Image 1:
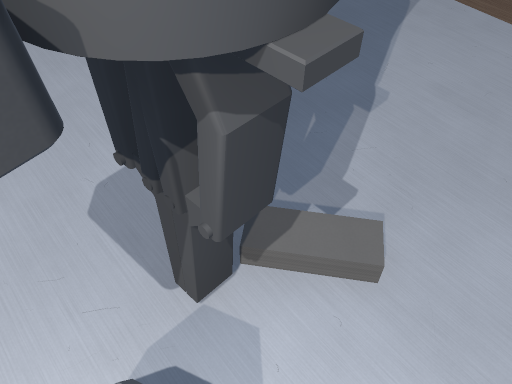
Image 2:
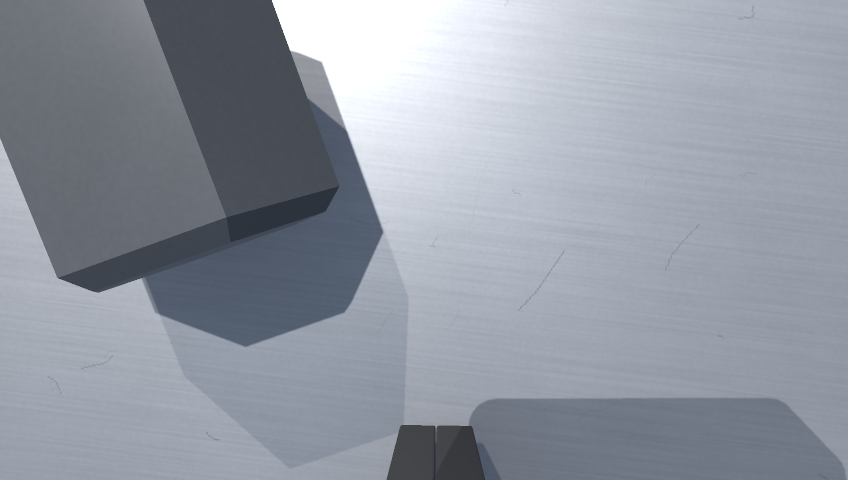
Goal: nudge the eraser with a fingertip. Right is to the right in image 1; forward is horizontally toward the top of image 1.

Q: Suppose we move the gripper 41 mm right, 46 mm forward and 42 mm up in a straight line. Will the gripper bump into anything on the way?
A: Yes.
